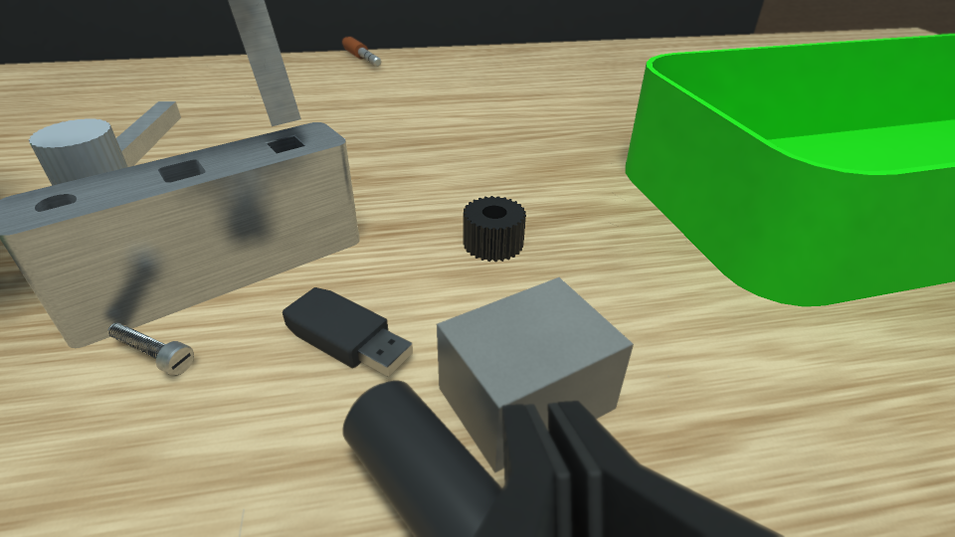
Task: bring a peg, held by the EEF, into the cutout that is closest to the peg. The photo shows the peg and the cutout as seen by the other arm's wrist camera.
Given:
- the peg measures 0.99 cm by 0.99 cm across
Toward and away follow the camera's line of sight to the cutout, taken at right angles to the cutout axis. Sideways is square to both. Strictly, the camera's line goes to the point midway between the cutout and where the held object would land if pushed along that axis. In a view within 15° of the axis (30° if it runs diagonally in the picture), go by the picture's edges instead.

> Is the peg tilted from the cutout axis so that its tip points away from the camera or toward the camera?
Toward
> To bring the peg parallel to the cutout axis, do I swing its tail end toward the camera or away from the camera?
Toward
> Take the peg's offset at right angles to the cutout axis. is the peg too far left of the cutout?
no
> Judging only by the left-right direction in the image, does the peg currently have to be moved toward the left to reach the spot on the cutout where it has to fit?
Yes
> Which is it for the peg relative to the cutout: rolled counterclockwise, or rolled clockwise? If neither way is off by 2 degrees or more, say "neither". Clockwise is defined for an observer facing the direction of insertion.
Clockwise
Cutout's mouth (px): (285, 144)
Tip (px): (285, 118)
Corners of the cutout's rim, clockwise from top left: (266, 142), (294, 135), (305, 145), (276, 153)
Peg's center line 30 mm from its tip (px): (254, 26)
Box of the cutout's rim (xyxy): [266, 135, 305, 153]
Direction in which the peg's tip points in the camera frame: [0.12, 0.82, 0.57]
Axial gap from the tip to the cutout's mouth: 9 mm
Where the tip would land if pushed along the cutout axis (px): (290, 143)
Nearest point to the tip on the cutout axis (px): (280, 119)
